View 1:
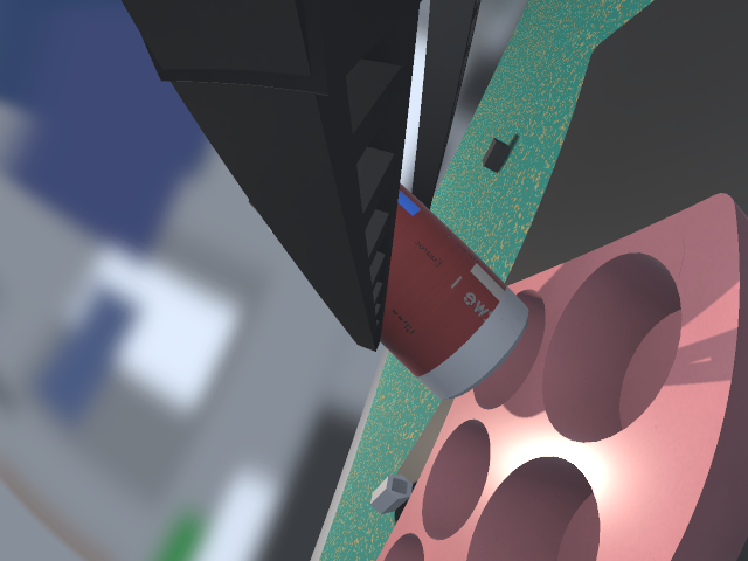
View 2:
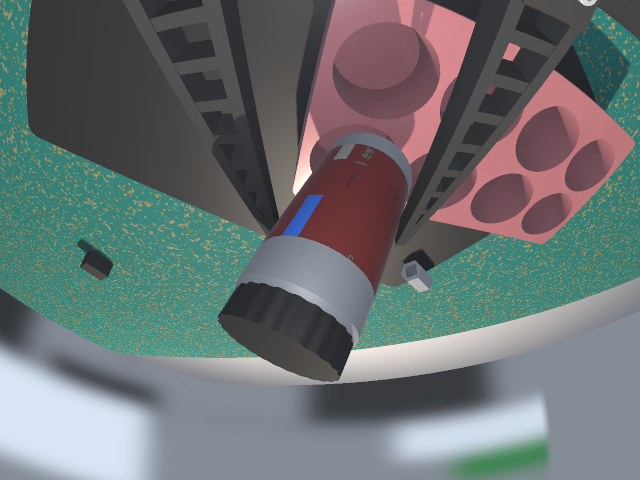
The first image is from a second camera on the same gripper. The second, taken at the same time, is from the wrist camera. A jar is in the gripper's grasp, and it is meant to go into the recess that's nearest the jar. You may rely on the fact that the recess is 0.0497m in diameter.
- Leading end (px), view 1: (484, 354)
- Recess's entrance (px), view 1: (505, 348)
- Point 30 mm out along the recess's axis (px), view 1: (438, 318)
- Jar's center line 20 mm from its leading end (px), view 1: (446, 316)
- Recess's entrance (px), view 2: (354, 162)
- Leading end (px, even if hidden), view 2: (369, 170)
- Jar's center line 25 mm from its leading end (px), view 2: (354, 199)
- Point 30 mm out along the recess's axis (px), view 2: (358, 201)
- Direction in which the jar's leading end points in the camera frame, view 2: [0.39, -0.71, 0.59]
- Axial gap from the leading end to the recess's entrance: 9 mm
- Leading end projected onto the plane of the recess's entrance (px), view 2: (367, 159)
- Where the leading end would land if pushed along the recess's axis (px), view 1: (505, 363)
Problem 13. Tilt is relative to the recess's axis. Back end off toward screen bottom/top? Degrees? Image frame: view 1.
Toward screen top, 21°
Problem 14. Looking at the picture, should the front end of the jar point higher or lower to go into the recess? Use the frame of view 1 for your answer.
higher
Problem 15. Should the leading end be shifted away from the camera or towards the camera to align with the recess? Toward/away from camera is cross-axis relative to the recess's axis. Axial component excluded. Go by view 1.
Away
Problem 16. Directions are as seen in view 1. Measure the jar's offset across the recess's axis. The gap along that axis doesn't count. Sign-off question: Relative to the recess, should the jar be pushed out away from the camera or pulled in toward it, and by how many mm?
Out away from the camera, 5 mm
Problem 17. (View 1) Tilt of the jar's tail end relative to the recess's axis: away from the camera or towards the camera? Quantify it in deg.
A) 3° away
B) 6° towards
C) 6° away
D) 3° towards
C
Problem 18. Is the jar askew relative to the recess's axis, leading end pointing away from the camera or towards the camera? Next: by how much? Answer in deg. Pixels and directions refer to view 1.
6° towards
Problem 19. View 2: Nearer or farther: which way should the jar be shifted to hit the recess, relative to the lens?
Farther
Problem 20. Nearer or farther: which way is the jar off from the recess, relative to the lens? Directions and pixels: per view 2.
Nearer
